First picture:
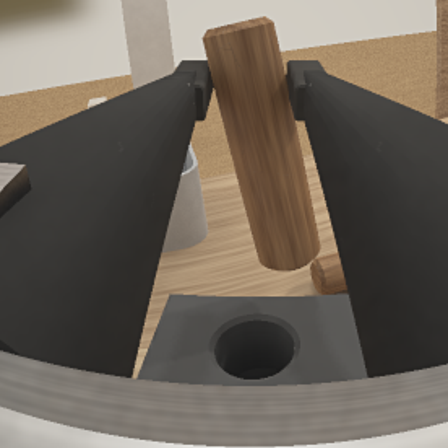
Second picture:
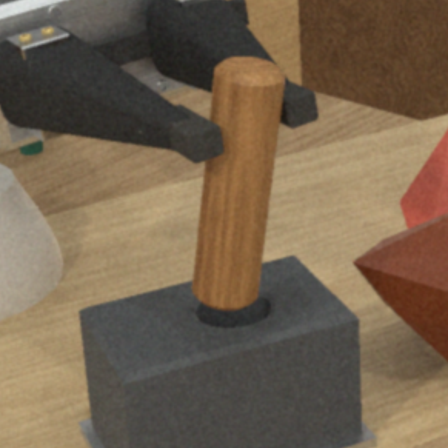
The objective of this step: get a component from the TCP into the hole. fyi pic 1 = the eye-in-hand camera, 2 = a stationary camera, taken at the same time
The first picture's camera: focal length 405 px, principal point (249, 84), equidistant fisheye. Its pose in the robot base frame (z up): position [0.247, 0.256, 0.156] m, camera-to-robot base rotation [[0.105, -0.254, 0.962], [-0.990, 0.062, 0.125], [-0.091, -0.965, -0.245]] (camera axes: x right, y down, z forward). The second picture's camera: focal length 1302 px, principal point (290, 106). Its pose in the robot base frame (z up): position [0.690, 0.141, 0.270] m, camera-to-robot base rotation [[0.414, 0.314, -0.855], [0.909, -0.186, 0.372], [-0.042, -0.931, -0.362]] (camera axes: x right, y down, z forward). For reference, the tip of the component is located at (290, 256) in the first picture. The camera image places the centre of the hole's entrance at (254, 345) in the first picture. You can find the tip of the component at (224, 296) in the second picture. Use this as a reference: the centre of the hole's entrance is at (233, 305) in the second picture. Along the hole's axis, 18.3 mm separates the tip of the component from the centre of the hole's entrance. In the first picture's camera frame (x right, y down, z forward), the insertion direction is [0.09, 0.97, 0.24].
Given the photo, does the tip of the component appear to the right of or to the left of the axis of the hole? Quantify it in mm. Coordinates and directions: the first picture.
14.1 mm right
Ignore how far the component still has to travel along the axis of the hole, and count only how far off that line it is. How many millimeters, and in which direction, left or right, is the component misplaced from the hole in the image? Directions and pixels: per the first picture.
14.1 mm, right
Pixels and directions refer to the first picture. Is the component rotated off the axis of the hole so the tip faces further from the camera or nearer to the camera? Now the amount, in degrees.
5 degrees nearer
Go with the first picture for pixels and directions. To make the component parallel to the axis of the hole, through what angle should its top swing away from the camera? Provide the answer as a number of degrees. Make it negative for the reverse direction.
-5
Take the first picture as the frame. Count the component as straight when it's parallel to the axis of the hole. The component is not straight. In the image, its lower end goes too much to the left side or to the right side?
right
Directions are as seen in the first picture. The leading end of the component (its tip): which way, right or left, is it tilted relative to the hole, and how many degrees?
Right, 8°
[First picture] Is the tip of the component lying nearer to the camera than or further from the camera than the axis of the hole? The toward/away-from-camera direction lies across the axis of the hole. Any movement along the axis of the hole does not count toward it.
Further
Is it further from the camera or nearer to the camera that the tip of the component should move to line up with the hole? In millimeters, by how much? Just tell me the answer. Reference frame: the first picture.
22.0 mm nearer
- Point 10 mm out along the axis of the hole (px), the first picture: (251, 325)
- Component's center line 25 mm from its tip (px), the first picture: (275, 190)
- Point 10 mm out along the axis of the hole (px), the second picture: (231, 279)
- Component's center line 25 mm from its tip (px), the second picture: (232, 224)
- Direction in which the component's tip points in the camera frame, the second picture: [-0.12, 0.92, 0.37]
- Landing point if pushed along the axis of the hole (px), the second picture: (227, 347)
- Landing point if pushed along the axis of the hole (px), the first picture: (292, 295)
